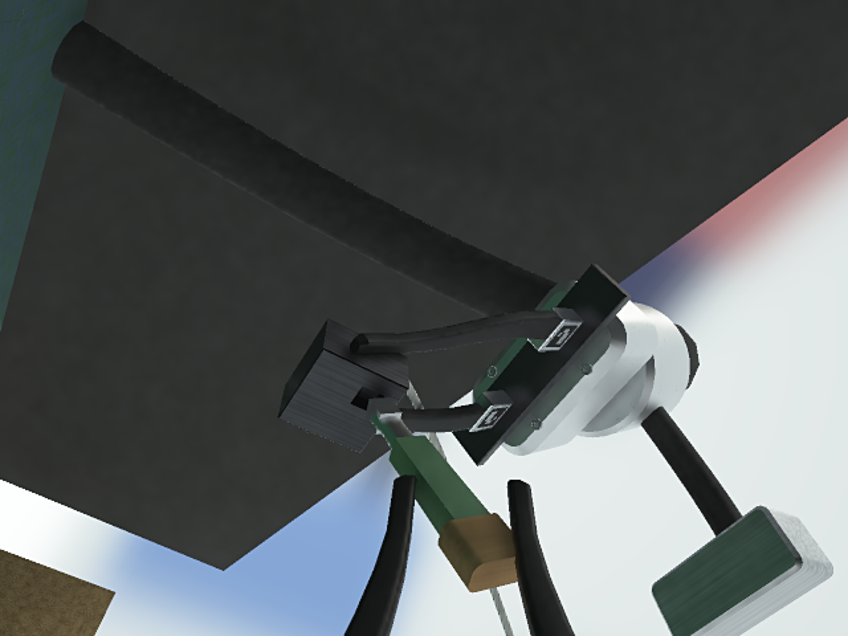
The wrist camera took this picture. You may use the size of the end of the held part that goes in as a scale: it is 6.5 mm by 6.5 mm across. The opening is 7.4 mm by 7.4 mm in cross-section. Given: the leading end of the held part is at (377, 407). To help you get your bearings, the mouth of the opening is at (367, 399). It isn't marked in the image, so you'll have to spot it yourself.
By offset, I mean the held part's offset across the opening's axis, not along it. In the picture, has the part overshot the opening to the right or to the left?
It has overshot to the right.
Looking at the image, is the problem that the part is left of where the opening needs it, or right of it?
It's right of it.
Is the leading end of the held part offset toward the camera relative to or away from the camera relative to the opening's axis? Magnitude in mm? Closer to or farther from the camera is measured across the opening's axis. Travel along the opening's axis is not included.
toward, 0.5 mm
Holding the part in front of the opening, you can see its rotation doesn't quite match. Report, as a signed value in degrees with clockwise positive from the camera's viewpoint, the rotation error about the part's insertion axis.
-16 degrees
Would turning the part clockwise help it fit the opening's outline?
Yes.
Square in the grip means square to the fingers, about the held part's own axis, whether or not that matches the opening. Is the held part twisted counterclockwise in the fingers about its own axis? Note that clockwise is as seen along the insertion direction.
no
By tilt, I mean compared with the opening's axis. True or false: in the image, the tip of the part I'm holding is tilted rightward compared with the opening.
False
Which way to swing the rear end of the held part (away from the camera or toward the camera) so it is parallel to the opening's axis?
away
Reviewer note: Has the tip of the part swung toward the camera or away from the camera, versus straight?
The tip has swung 5° away from the camera.
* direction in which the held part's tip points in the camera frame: [-0.46, -0.42, 0.78]
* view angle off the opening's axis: 38°
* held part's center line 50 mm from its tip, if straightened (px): (372, 554)
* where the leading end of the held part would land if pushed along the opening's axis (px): (377, 398)
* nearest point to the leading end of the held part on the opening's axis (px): (367, 408)
